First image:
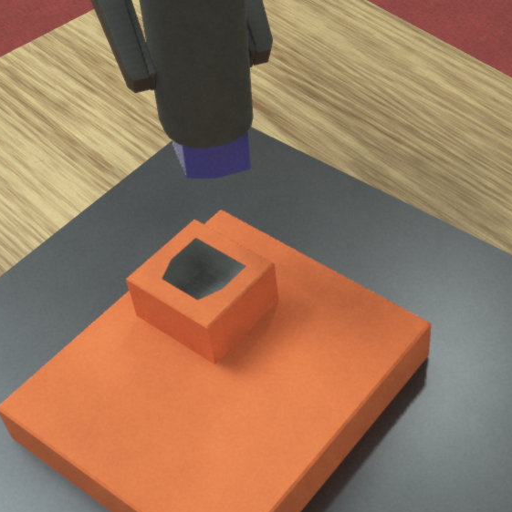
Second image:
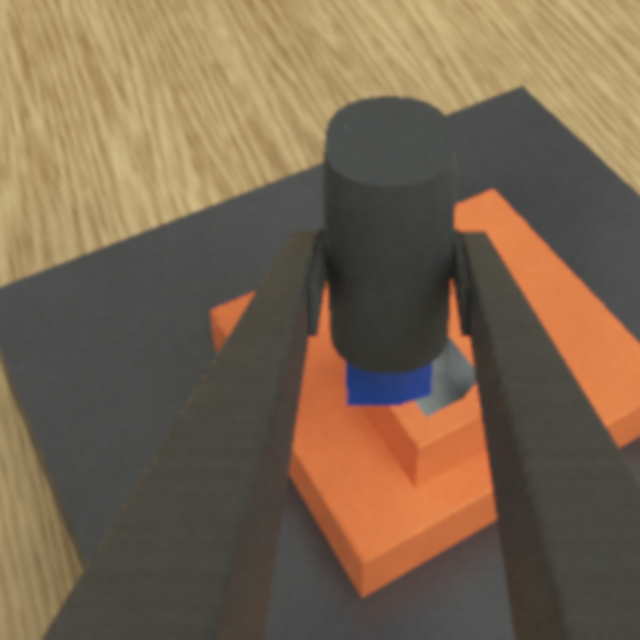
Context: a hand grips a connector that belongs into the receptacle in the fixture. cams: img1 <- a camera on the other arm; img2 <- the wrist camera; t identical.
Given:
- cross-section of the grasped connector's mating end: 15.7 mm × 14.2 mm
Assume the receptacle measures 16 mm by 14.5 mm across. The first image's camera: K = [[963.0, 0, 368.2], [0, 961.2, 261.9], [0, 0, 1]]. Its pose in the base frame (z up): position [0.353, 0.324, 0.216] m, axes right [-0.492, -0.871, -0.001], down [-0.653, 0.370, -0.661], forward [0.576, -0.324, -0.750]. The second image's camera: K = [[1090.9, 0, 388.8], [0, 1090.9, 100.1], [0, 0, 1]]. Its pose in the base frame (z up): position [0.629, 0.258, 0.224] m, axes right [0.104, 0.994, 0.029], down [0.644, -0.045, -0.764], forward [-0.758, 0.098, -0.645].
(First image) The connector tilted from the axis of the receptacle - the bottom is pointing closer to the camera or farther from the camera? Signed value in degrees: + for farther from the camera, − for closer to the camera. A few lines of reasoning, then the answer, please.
If it were straight, the connector would be seen about 48° from end-on
It's seen about 46° from end-on
Its upper end leans 48 - 46 = 2° closer to the camera, so its bottom points farther from the camera
=> 2

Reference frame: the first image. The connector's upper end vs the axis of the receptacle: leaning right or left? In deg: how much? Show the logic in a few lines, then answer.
Bottom at [210, 155]
30 mm back along its center line: [197, 50]
If it were straight, that would be at [192, 47]
The difference has a component of 5.3 px right
At about 4.89 px/mm, that's 5.3 / 4.89 = 1.1 mm
Its upper end leans asin(1.1 / 30) = 2° that way, so its bottom points left
=> right, 2°

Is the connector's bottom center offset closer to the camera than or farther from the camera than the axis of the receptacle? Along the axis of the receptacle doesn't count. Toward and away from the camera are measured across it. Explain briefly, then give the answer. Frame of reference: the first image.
The first image: bottom at [210, 155], receptacle at [200, 270]
The second image: bottom at [389, 369], receptacle at [435, 371]
Let g be the gap along the axis, d the offset away from the first image's camera, and s the offset to the right in the first image
s ≈ 7.0 mm
In the first image it looks 25.6 mm out along the axis: 0.67 g + 0.74 d - 0.02 s = 25.6
In the second image it looks -0.5 mm out along the axis: 0.59 g - 0.81 d + 0.05 s = -0.5
Solving: g = 20.6 mm, d = 16.1 mm
=> farther

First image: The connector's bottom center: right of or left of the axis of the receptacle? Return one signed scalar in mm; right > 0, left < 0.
7.0

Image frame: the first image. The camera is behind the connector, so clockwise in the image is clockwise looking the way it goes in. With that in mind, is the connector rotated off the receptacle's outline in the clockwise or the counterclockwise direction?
It's rotated off in the clockwise direction.
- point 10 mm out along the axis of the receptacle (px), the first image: [194, 241]
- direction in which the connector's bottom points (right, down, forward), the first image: [-0.04, 0.64, 0.77]
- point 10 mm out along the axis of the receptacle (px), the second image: [438, 339]
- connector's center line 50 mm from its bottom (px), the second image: [389, 149]
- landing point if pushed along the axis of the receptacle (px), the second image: [386, 436]
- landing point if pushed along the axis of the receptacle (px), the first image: [220, 217]

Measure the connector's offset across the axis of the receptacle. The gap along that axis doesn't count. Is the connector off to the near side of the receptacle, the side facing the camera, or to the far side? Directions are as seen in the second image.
near

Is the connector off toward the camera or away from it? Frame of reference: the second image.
toward
